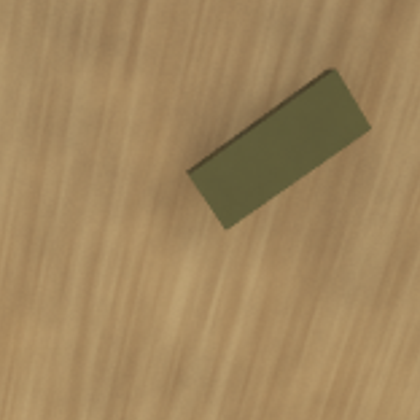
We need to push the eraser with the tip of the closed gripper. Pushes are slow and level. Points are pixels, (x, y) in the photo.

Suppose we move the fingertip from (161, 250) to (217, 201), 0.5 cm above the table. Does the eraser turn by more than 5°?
No.
